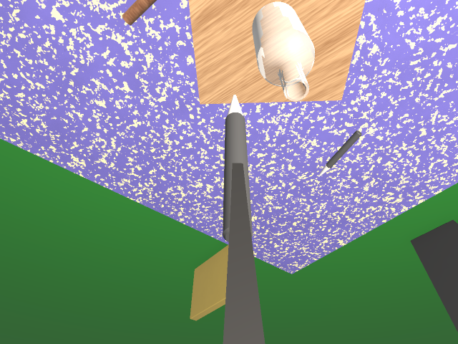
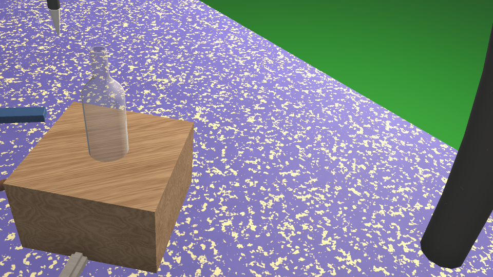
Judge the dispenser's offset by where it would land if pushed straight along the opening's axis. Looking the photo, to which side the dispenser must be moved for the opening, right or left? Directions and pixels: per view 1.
Right
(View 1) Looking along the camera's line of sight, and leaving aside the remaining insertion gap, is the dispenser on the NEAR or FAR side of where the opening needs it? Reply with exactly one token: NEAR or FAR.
NEAR
